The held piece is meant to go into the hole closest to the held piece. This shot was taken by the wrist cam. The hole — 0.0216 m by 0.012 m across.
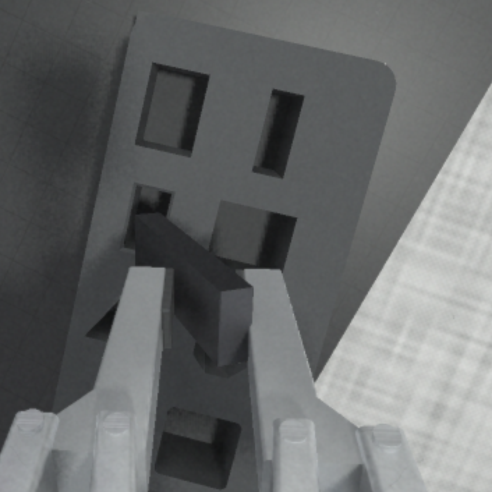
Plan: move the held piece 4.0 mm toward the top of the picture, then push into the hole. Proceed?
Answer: No. Swing the held piece's back end 24° to the left and 5° toward the top of the picture, pivoting on its leading end. Turn it 13° clockwise, as seen from its back end. Then make that move, and guide it straight in.

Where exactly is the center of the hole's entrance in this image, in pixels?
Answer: (146, 221)

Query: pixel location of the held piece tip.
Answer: (147, 240)

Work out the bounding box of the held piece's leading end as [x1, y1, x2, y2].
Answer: [134, 212, 159, 267]

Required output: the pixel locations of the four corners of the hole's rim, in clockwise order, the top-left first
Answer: (136, 185), (171, 194), (157, 256), (122, 248)

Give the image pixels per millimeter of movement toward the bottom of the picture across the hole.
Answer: 3.0

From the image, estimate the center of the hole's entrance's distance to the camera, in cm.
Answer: 18.8 cm

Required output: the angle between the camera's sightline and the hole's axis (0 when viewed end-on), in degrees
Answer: 13

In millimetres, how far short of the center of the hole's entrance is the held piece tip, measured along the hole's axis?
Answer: Unclear when looking along the axis: roughly 0 to 13 mm. A look from the side would help.

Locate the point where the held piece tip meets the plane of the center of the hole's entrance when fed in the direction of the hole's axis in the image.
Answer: (150, 233)
